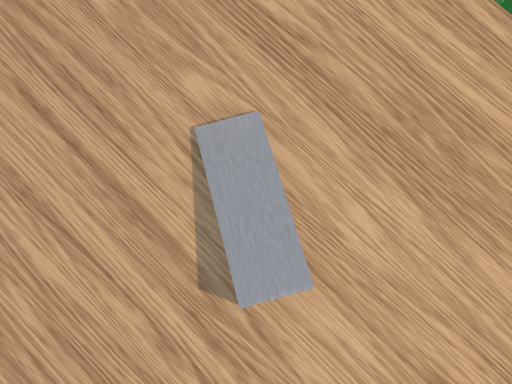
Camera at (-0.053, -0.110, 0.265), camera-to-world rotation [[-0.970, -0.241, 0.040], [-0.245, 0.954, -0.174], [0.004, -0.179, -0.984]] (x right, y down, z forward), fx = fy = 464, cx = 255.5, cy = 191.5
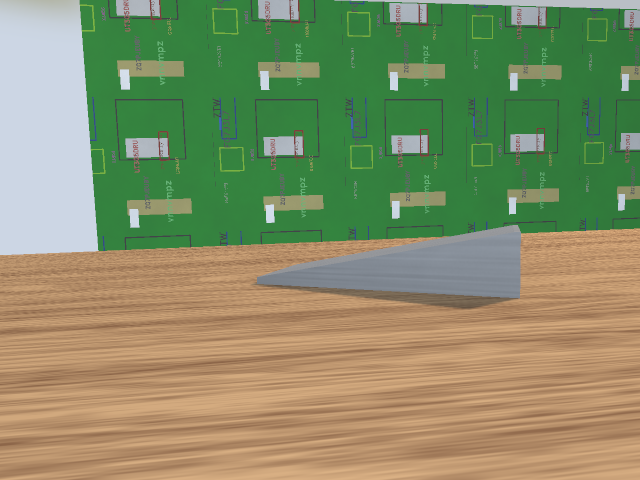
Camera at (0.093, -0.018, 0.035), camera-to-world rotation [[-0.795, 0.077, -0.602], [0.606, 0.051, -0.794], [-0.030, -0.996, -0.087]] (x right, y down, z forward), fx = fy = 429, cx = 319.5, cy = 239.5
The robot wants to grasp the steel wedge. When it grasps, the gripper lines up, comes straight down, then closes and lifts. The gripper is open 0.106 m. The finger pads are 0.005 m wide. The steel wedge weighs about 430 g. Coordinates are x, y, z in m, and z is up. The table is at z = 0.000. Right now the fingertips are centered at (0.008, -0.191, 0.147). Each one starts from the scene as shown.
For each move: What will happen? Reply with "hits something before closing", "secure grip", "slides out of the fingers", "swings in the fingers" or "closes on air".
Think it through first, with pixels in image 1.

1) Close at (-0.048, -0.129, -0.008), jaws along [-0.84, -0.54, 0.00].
Open fingertips: (166, 272) and (338, 214)
Their height above the table: -0.008 m
Way in: a finger hits the table at (349, 211).
Answer: hits something before closing

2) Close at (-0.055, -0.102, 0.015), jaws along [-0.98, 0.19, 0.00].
Open fingertips: (163, 248) and (345, 337)
Their height above the table: 0.015 m
Way in: clear.
The fingers overlap it by 0.008 m from their tips.
They meet a corner or a slope.
That's too steep for friction to hold.
Answer: slides out of the fingers

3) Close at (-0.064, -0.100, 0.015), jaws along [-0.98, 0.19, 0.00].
Open fingertips: (178, 257) and (361, 346)
Their height above the table: 0.015 m
Way in: clear.
The fingers overlap it by 0.008 m from their tips.
They meet a corner or a slope.
That's too steep for friction to hold.
Answer: slides out of the fingers

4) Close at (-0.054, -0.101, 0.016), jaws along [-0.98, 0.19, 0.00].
Open fingertips: (161, 250) and (344, 339)
Their height above the table: 0.016 m
Way in: clear.
The fingers overlap it by 0.007 m from their tips.
They meet a corner or a slope.
That's too steep for friction to hold.
Answer: slides out of the fingers

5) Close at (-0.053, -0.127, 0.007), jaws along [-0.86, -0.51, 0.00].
Open fingertips: (168, 273) and (352, 220)
Their height above the table: 0.007 m
Way in: clear.
The fingers overlap it by 0.011 m from their tips.
Width at the pads: 0.038 m
Once gripped, the pads press on it head-on.
Weight: about 430 g
Center of mass: (256, 227), 0.011 m horizontally from the middle of where it's gripped
The pads can hold that.
Answer: secure grip

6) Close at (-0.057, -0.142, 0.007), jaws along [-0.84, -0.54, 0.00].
Open fingertips: (183, 251) and (363, 191)
Their height above the table: 0.007 m
Way in: clear.
The fingers overlap it by 0.009 m from their tips.
Width at the pads: 0.039 m
Once gripped, the pads press on it head-on.
Weight: about 430 g
Center of mass: (256, 227), 0.001 m horizontally from the middle of where it's gripped
The pads can hold that.
Answer: secure grip

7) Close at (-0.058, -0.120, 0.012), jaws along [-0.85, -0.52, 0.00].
Open fingertips: (172, 290) and (359, 230)
Their height above the table: 0.012 m
Way in: clear.
The fingers overlap it by 0.008 m from their tips.
Width at the pads: 0.038 m
Once gripped, the pads press on it head-on.
Weight: about 430 g
Center of mass: (256, 227), 0.019 m horizontally from the middle of where it's gripped
The pads can hold that.
Answer: secure grip

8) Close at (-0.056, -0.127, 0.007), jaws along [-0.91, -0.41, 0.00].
Open fingertips: (170, 263) and (359, 230)
Their height above the table: 0.007 m
Way in: clear.
The fingers overlap it by 0.012 m from their tips.
Width at the pads: 0.040 m
Once gripped, the pads press on it about 5° from head-on.
Weight: about 430 g
Center of mass: (256, 227), 0.012 m horizontally from the middle of where it's gripped
The pads can hold that.
Answer: secure grip
